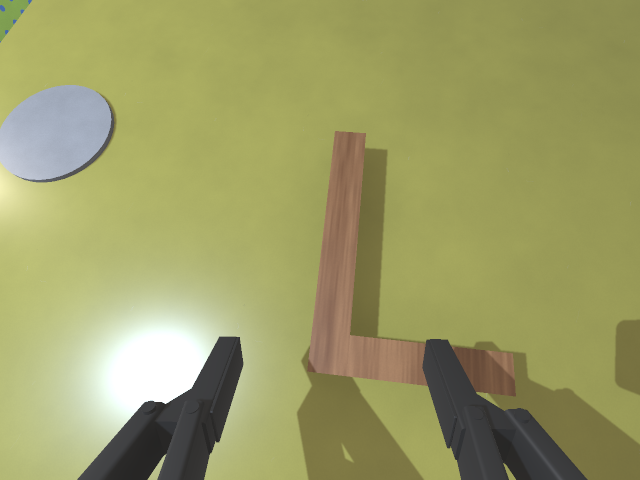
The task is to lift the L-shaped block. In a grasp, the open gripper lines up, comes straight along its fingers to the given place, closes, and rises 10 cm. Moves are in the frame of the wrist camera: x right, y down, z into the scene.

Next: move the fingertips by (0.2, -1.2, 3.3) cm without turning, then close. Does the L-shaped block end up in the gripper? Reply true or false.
true
